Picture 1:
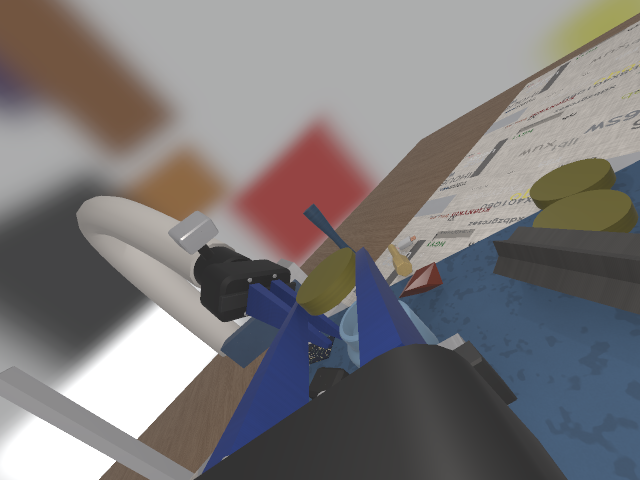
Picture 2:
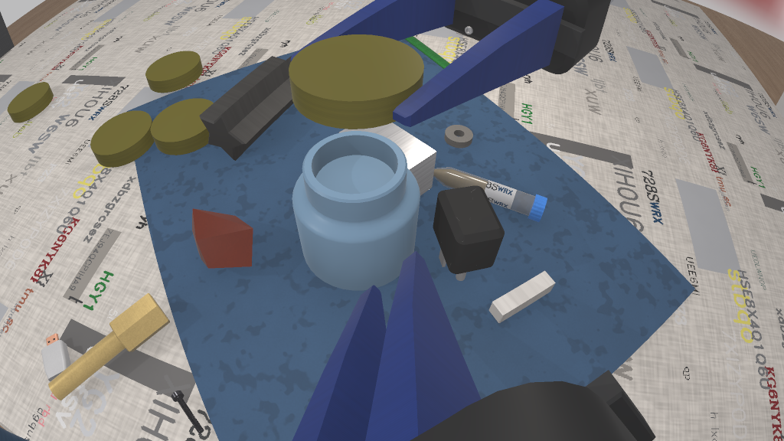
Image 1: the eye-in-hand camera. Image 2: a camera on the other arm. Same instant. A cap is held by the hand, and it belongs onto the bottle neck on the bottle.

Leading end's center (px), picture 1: x=334, y=285
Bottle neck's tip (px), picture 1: x=361, y=314
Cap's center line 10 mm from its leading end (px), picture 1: x=325, y=276
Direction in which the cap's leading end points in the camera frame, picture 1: [0.66, 0.71, 0.24]
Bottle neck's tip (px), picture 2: x=354, y=162
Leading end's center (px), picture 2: x=356, y=90
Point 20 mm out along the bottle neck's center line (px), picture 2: x=353, y=125
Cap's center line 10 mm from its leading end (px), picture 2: x=356, y=68
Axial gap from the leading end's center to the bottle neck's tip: 33.3 mm
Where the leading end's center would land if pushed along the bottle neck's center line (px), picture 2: x=358, y=153
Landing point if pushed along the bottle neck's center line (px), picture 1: x=365, y=316
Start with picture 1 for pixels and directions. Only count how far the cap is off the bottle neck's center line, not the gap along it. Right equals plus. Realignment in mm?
-0.8 mm
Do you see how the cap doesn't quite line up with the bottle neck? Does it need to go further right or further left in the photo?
It needs to go further left.
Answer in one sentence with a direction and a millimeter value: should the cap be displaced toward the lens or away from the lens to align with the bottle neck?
It should be displaced 6.0 mm away from the lens.
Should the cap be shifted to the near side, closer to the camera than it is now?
No
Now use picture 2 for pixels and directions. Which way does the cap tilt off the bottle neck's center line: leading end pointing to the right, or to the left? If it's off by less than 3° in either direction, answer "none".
none
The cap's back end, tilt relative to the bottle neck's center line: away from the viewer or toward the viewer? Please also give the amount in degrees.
0°
